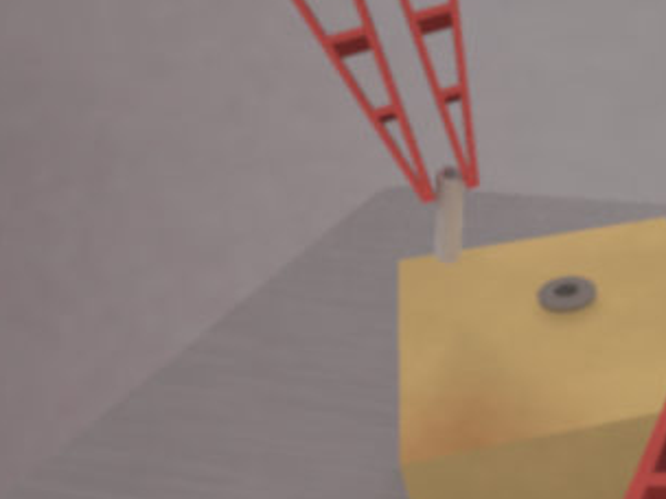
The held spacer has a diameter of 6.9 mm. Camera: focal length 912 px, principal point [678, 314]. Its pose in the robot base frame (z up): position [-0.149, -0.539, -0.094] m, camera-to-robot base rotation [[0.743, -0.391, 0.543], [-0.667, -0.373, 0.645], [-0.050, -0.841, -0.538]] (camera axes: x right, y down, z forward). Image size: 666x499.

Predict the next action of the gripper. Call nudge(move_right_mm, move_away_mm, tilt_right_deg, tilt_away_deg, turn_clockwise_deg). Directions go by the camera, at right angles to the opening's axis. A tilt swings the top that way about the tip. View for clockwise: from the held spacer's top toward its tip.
nudge(30.8, -8.6, -11, 15, 0)
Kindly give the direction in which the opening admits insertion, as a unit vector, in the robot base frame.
[0.00, 0.00, -1.00]
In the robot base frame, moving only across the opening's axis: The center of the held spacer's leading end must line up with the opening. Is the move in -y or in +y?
-y
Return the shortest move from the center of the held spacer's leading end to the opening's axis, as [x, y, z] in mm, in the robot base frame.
[23.1, -22.1, 0.0]
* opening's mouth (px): [566, 290]
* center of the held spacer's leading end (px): [447, 255]
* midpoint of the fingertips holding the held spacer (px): [451, 194]
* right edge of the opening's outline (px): [579, 288]
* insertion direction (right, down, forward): [0.05, 0.84, 0.54]
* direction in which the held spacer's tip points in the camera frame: [-0.20, 0.69, 0.69]
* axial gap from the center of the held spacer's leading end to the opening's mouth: 1.2 cm
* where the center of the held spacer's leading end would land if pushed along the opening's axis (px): [456, 293]
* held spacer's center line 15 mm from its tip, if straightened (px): [437, 206]
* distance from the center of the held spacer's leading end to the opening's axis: 3.2 cm
